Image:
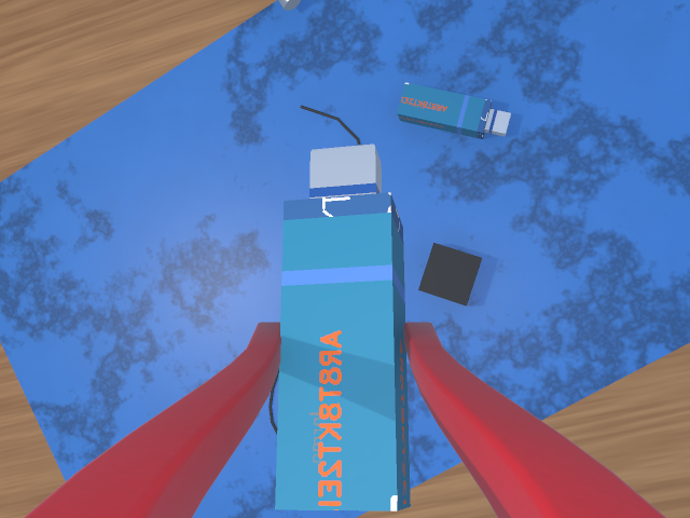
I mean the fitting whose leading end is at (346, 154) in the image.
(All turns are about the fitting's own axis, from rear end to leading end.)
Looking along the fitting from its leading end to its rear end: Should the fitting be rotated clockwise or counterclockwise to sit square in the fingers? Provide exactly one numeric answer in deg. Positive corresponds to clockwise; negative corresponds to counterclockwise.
-11
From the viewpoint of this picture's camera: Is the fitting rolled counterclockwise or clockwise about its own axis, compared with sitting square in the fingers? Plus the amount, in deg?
11 degrees counterclockwise
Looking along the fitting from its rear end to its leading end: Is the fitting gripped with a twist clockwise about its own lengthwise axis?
No
